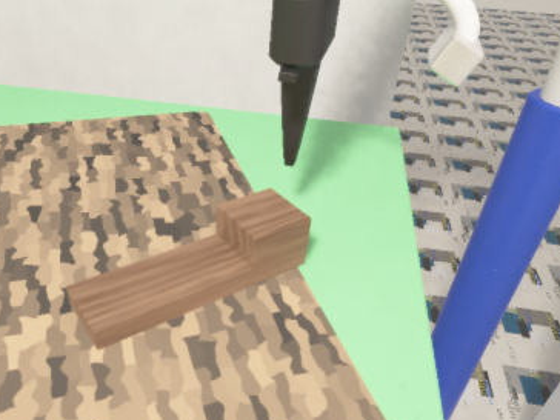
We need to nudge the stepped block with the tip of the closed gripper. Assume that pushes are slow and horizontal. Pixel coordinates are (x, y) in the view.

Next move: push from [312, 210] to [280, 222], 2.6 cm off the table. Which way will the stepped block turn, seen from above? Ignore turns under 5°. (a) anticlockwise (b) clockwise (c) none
c
